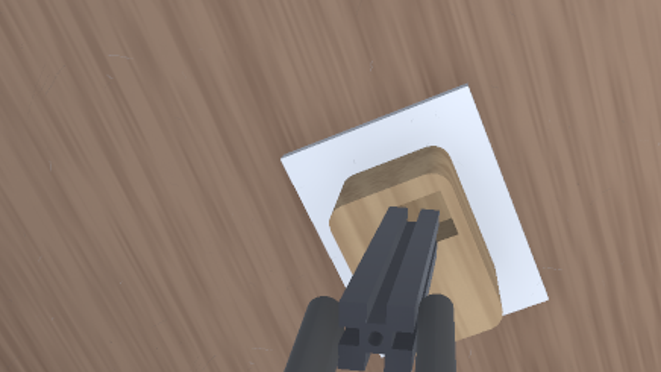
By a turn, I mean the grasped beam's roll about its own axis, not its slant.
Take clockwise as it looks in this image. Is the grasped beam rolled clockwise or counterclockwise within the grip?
clockwise

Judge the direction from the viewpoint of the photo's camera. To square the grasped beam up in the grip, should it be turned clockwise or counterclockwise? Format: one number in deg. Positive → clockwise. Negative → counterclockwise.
-4.8

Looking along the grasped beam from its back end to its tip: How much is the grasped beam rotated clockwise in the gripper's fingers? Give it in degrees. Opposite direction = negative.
4.8

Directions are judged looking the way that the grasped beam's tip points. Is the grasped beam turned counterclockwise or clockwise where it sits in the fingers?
clockwise
